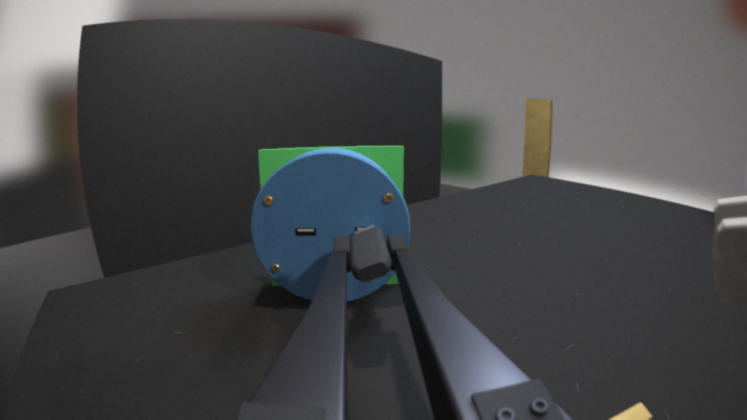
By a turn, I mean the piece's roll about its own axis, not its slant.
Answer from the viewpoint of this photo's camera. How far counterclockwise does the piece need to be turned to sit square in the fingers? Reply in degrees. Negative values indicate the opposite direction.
-20

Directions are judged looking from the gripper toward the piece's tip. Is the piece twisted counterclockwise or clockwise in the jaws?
Counterclockwise

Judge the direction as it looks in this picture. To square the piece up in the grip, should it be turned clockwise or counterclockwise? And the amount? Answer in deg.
Clockwise, 20°
